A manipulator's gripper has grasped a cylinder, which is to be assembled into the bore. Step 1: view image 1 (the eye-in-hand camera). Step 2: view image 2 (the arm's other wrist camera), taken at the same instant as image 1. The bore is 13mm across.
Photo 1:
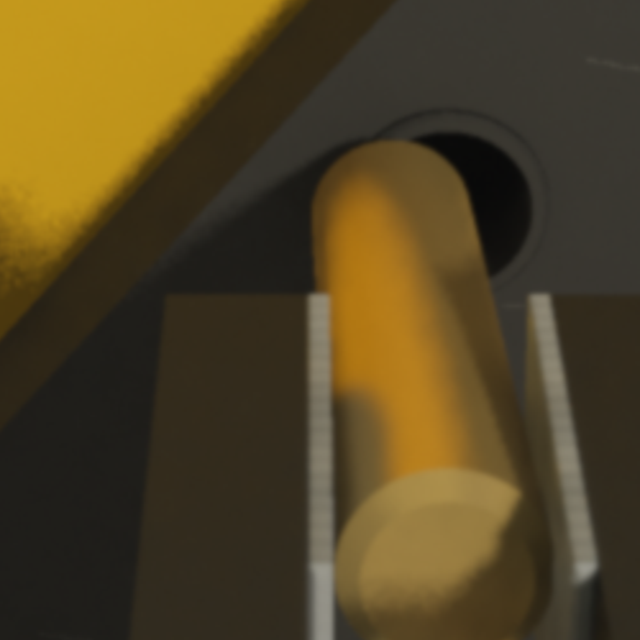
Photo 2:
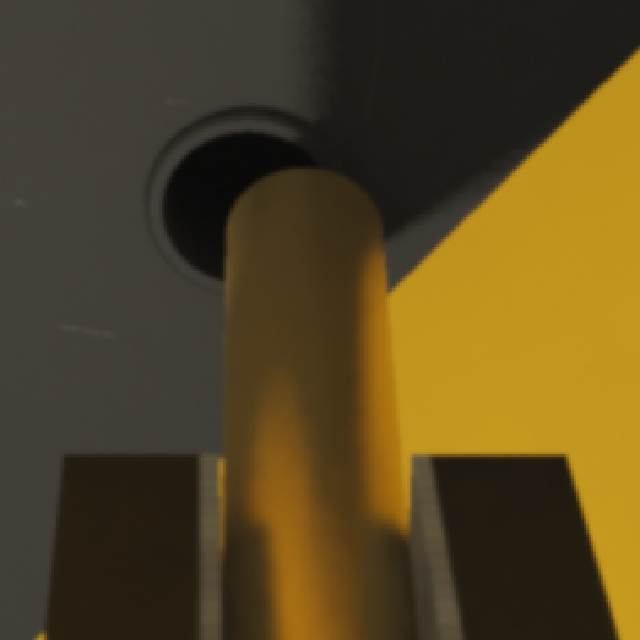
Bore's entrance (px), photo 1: [446, 212]
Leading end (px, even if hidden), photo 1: [390, 210]
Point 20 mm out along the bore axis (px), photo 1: [463, 331]
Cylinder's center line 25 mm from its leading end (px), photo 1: [409, 334]
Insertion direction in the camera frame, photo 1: [-0.01, -0.35, 0.94]
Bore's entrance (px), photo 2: [247, 209]
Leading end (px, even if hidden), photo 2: [304, 226]
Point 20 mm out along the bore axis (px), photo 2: [250, 335]
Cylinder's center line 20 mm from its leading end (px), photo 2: [309, 376]
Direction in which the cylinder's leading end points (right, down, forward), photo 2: [0.02, -0.52, 0.85]
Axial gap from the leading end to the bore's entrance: 1 mm
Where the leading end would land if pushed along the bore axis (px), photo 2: [303, 218]
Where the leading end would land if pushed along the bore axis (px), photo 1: [389, 202]

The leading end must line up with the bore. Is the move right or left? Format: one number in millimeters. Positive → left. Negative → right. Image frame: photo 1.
-4

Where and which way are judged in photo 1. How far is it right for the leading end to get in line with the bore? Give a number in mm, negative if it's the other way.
4

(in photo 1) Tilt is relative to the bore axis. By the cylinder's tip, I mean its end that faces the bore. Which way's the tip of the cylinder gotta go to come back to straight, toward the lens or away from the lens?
Toward

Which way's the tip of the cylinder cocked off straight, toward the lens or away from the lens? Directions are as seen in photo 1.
Away

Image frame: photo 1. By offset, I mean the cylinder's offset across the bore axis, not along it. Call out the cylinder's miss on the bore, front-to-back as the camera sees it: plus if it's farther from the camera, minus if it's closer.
-1 mm

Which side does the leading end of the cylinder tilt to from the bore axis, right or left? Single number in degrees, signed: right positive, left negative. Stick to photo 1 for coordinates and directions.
-1
